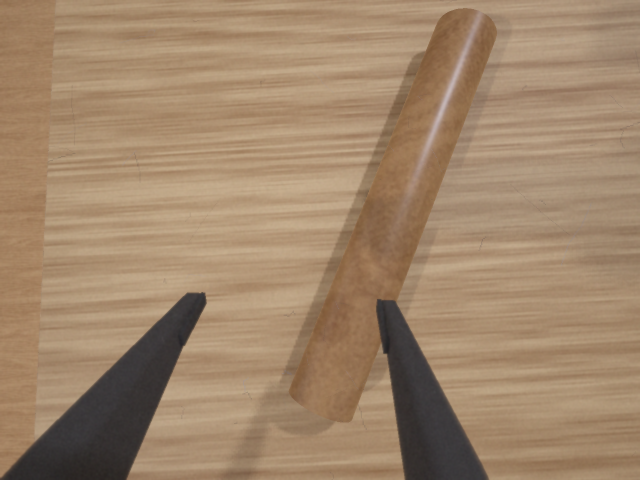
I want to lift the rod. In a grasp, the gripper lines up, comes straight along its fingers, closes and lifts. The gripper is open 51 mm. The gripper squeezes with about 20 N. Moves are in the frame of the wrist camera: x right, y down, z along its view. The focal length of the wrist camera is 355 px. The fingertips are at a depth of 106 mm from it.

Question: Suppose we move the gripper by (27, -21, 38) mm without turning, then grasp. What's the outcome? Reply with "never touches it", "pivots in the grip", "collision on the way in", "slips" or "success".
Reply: never touches it
